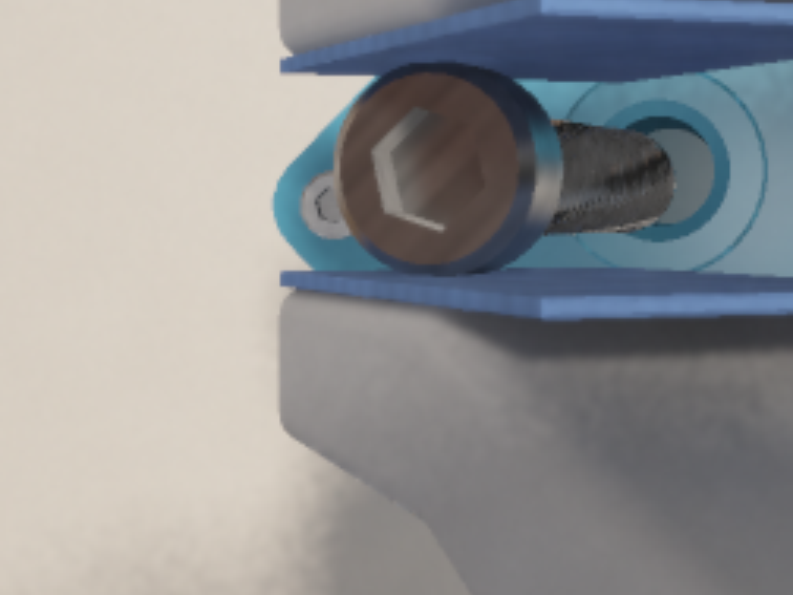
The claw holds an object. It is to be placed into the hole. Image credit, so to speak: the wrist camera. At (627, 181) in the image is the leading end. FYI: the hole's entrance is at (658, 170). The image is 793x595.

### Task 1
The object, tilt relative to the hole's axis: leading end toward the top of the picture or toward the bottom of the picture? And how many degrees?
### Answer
0°
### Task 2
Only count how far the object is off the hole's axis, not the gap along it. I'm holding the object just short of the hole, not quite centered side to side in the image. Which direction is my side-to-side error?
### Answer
Leftward.
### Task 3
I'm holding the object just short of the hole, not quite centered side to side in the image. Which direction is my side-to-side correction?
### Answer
Rightward.
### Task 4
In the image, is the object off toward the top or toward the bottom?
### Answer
Bottom
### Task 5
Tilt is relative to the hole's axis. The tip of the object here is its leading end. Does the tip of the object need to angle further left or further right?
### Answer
Further left
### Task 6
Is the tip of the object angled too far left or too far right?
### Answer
Too far right
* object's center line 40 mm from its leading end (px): (446, 170)
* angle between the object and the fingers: 42°
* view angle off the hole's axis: 3°
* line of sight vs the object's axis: 15°
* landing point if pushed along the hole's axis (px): (633, 183)
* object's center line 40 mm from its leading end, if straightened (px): (583, 171)
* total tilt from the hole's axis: 12°
